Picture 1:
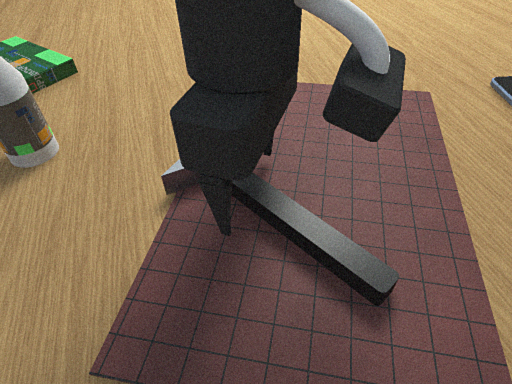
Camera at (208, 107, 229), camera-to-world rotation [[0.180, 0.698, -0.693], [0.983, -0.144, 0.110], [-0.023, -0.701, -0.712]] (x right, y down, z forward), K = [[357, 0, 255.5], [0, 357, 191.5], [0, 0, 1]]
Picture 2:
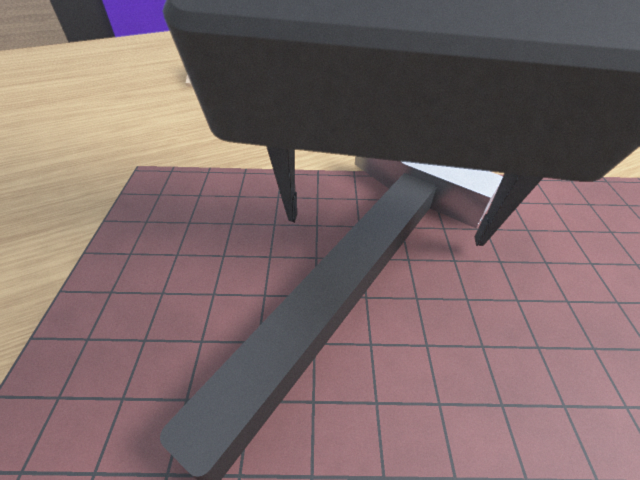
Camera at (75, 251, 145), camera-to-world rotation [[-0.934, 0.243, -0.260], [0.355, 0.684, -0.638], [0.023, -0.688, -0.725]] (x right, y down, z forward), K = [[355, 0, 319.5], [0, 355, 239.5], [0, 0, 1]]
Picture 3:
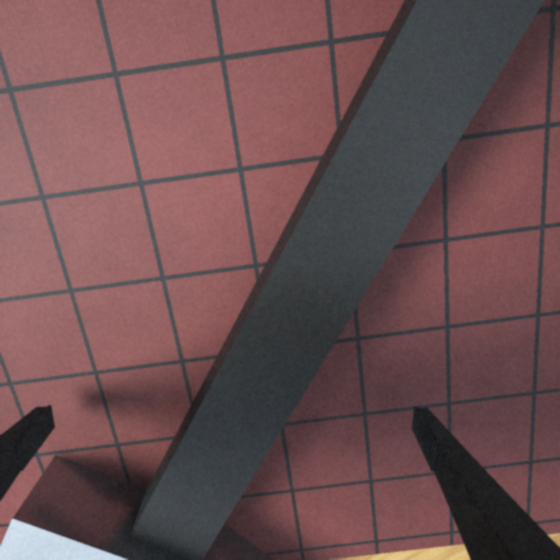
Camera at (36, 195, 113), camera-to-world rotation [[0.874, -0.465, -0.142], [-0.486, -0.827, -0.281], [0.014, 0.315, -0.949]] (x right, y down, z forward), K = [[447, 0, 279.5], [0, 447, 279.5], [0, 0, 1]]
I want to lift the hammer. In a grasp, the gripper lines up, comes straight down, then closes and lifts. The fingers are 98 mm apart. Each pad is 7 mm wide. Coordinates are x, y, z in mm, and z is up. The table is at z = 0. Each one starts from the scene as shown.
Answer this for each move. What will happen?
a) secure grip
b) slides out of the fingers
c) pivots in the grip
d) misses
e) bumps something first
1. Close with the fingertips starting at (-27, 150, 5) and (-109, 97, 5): a
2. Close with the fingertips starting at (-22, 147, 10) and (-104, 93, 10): a
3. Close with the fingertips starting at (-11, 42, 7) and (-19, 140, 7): e
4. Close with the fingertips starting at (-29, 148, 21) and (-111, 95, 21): a
